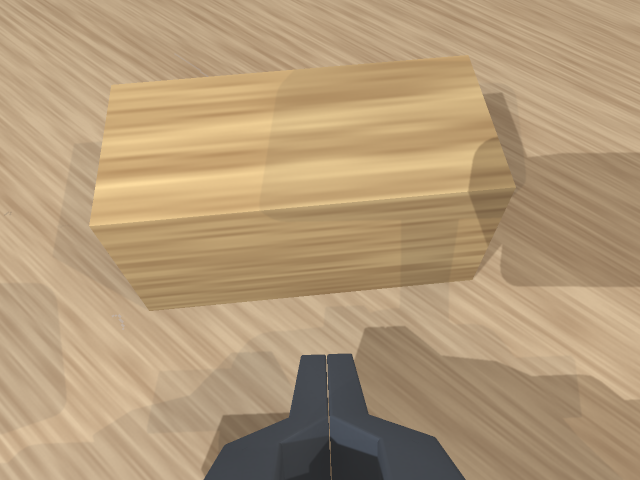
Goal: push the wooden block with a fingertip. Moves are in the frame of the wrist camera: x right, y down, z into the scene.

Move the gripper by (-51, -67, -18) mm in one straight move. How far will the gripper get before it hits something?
All the way
